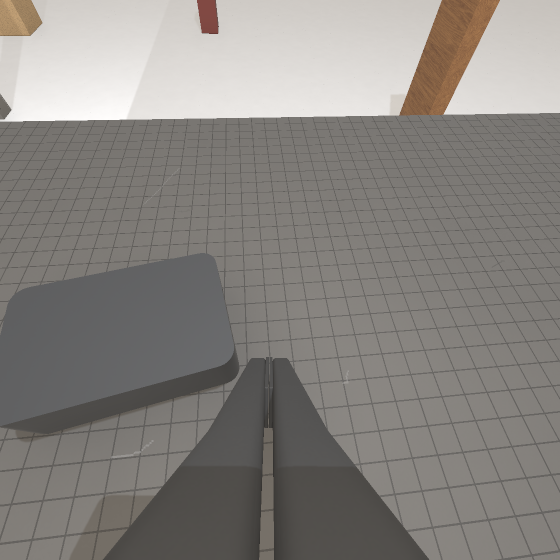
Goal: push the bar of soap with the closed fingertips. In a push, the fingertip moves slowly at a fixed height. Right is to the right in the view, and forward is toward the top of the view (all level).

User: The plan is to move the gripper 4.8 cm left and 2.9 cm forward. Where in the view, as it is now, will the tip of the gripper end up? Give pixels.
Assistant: (170, 310)

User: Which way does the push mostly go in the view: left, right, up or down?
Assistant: left

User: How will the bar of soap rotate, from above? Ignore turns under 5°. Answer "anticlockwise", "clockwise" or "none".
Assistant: anticlockwise
